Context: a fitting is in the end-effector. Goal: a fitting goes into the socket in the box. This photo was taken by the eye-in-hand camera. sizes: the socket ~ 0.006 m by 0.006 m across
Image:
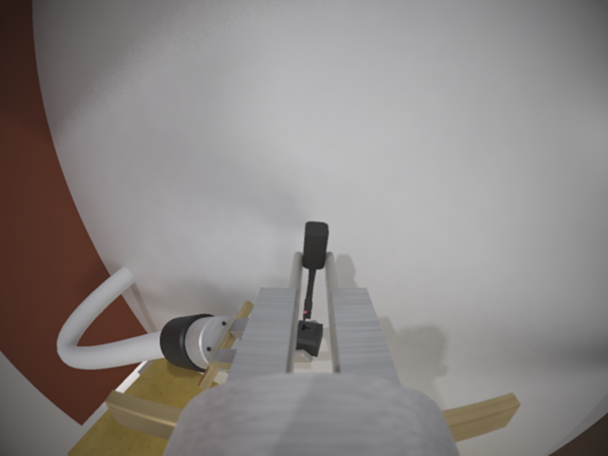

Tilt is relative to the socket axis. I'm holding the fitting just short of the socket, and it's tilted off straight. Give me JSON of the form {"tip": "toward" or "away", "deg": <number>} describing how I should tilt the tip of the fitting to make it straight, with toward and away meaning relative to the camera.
{"tip": "away", "deg": 3}
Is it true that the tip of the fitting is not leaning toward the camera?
No
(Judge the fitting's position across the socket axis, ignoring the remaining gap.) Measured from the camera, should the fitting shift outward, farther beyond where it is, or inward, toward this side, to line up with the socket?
Inward
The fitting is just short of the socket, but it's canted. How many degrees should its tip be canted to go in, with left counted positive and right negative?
-6°
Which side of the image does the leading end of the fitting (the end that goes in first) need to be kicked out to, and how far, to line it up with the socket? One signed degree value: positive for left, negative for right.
-6°
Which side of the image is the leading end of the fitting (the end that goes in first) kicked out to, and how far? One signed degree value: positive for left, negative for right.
6°
